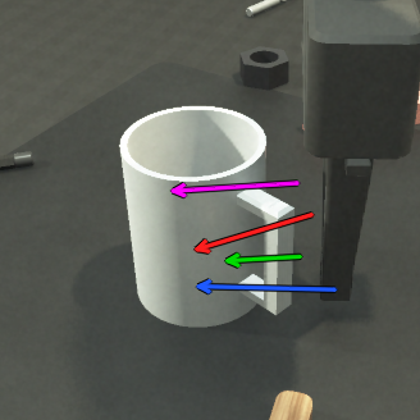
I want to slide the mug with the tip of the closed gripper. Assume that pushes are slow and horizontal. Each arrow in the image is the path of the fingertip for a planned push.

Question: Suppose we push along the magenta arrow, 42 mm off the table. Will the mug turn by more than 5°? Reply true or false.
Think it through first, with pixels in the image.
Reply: The push goes from (297, 183) to (173, 190).
In the image, it goes mostly left.
The center of mass is at (205, 230).
The push's line passes above the center of mass.
Pushing left, above the center of mass, turns it counterclockwise.
Answer: true
